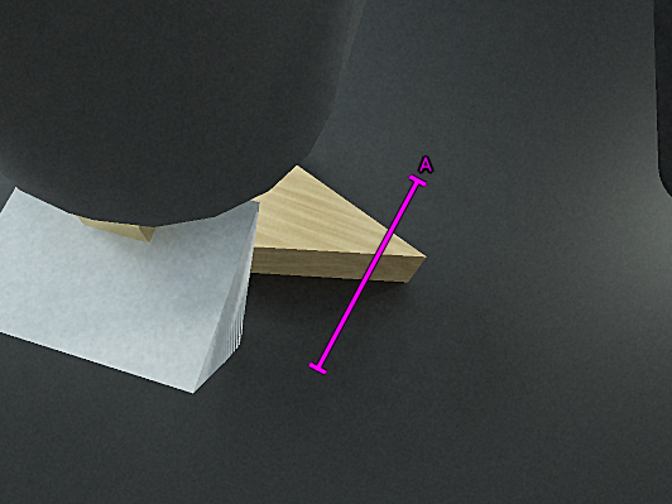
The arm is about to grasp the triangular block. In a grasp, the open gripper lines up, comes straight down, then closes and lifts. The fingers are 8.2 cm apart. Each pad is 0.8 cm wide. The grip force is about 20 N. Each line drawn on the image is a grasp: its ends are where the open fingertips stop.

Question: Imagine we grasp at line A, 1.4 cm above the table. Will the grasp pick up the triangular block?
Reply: Yes.
